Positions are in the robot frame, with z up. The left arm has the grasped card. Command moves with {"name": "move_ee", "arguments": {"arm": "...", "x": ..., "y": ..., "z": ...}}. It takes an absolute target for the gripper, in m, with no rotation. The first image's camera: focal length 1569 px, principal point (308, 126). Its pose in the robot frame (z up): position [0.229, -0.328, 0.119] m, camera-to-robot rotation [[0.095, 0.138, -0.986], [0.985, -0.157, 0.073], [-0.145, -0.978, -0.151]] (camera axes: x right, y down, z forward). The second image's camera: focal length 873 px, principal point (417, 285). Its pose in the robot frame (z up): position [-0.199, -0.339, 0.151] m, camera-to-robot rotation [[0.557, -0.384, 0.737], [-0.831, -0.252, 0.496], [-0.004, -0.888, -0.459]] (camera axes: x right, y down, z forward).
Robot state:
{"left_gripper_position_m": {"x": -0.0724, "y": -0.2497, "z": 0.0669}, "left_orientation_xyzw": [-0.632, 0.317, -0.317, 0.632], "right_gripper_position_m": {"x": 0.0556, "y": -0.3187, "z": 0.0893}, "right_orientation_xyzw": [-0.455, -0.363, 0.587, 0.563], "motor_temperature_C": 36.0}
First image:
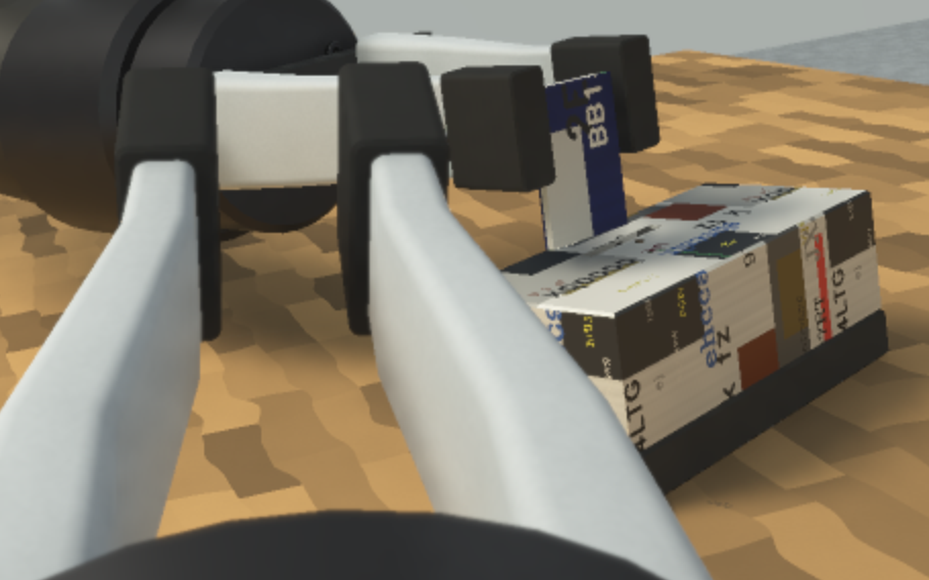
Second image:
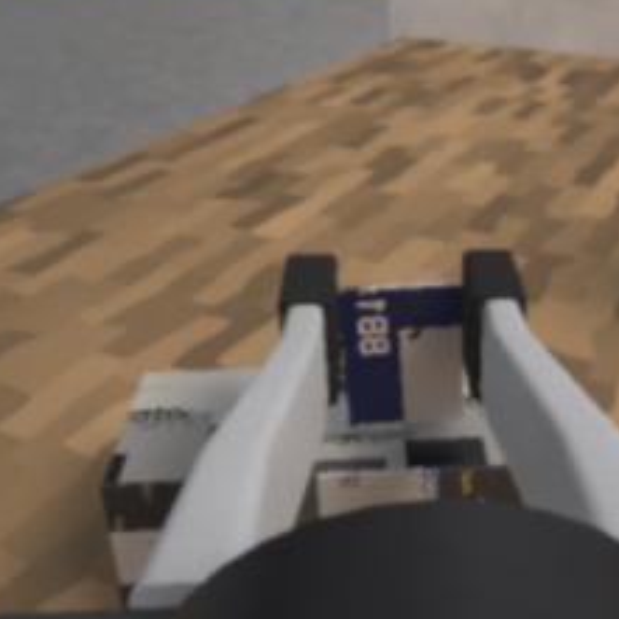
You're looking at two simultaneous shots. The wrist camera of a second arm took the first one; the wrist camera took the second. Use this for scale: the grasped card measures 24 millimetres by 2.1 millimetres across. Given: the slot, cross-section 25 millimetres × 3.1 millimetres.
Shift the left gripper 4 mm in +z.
{"name": "move_ee", "arguments": {"arm": "left", "x": -0.0724, "y": -0.2497, "z": 0.0709}}
